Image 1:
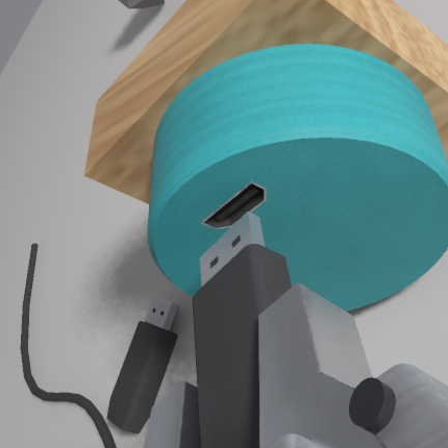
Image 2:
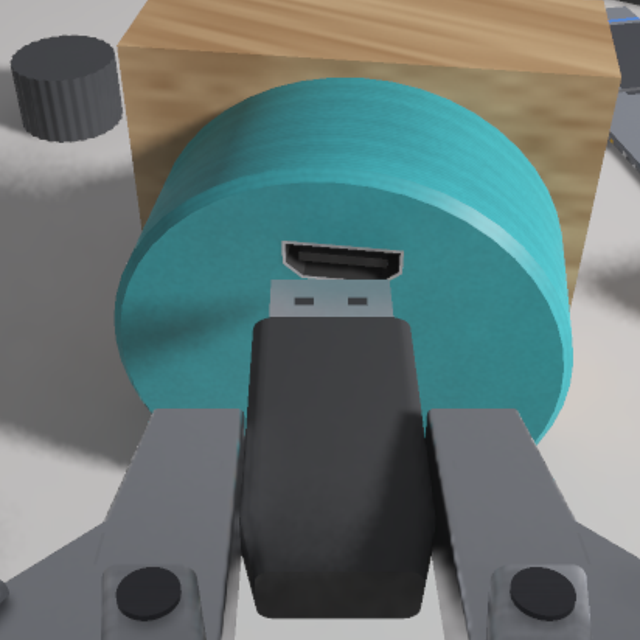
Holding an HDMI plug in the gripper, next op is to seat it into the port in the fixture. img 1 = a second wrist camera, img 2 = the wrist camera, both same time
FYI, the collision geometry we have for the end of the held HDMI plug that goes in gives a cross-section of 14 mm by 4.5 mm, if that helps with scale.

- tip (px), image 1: [232, 238]
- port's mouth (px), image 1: [236, 208]
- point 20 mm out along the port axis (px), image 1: [241, 303]
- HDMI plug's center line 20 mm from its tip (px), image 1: [245, 332]
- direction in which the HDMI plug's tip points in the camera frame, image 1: [-0.13, -0.61, 0.78]
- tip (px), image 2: [330, 293]
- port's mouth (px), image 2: [342, 263]
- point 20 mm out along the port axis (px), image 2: [320, 375]
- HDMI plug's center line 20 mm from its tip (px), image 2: [333, 413]
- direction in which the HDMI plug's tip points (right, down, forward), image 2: [0.00, -0.60, 0.80]
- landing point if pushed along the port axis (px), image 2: [336, 258]
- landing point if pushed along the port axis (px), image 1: [231, 208]
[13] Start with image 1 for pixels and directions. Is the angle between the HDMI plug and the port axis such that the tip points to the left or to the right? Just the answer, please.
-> left
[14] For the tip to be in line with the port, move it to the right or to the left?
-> right
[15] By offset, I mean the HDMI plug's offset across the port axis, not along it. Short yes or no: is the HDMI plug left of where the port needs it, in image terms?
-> Yes
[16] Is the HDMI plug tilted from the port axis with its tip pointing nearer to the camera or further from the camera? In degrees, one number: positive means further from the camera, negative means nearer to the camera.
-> 7.4
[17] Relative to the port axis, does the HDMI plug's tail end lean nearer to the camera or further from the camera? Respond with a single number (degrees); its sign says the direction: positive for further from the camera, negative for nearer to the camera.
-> -7.4
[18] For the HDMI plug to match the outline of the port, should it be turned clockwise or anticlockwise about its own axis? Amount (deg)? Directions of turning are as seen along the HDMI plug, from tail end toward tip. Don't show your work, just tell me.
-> 0.0 degrees
